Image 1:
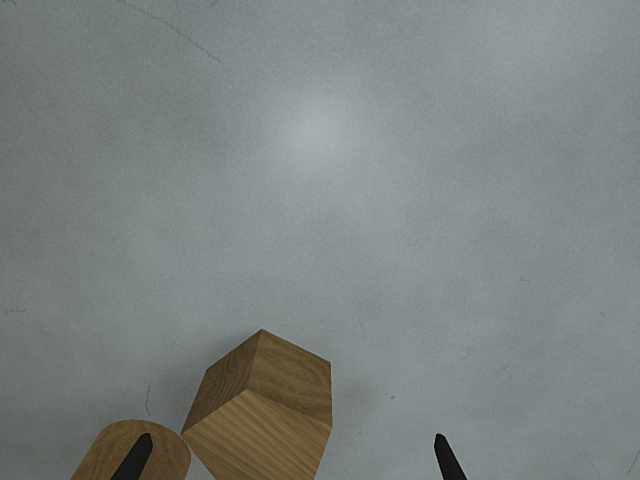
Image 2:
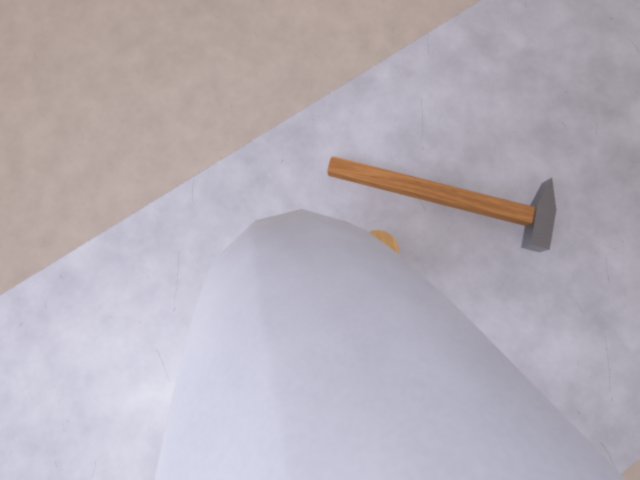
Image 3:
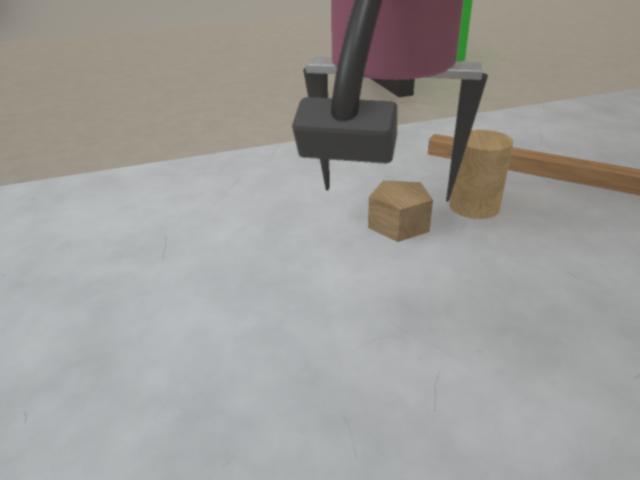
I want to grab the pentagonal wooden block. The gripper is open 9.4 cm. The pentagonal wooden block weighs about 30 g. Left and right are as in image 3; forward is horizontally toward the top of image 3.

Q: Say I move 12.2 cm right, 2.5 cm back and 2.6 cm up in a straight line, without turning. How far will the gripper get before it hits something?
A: All the way
